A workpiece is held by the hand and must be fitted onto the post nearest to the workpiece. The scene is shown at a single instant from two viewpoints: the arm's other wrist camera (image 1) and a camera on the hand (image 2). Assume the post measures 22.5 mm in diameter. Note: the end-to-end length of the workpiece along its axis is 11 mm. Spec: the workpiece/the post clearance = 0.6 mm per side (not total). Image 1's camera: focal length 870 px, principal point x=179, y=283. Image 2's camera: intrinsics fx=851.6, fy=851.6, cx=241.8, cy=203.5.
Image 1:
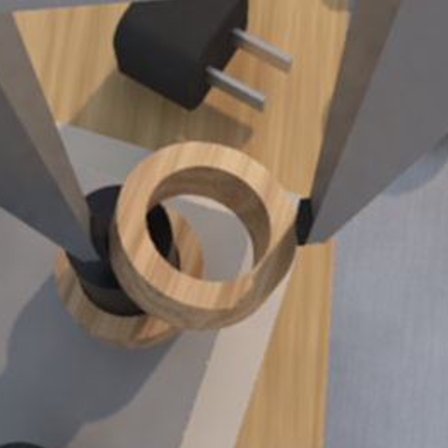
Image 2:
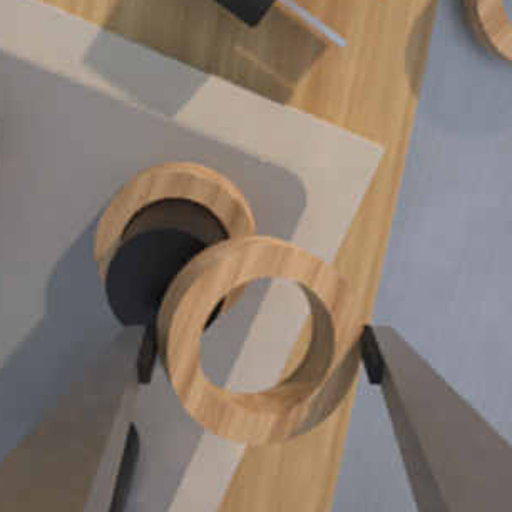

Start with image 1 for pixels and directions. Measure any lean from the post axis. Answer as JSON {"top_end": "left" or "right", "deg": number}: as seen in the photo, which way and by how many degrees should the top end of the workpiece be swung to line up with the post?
{"top_end": "left", "deg": 16}
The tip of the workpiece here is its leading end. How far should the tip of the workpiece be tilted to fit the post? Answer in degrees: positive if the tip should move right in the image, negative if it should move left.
+16°
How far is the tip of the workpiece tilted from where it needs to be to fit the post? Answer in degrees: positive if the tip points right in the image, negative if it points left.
-16°
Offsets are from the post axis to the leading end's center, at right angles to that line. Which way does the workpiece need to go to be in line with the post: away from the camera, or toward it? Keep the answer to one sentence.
It needs to go away from the camera.
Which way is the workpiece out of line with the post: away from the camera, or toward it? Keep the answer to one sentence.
It is out of line toward the camera.
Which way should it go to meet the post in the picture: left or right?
Left
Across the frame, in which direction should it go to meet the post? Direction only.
left
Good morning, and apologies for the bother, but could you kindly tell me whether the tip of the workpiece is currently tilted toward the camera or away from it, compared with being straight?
Toward
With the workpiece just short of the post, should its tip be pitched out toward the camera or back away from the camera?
Back away from the camera
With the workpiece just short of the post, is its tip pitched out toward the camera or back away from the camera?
Out toward the camera
